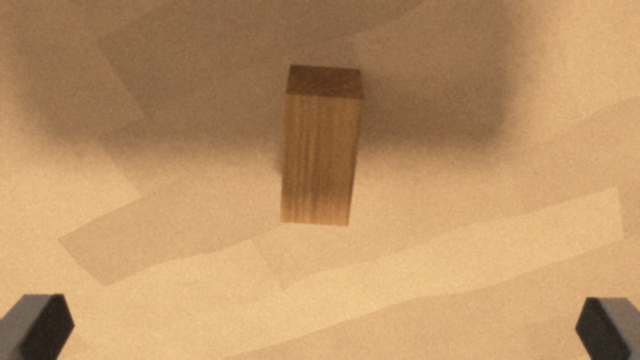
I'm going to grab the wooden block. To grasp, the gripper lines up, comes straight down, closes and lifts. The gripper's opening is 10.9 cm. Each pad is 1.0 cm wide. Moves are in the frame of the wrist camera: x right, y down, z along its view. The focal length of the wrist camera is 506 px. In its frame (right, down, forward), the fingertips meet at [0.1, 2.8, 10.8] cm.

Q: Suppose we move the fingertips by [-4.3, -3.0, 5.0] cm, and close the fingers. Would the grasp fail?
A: Yes.

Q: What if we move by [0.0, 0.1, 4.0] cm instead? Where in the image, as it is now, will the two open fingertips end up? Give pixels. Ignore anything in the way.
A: [138, 277] and [508, 279]

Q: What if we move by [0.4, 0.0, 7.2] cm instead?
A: [182, 257] and [487, 259]

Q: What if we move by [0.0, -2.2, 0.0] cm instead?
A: [69, 207] and [578, 210]
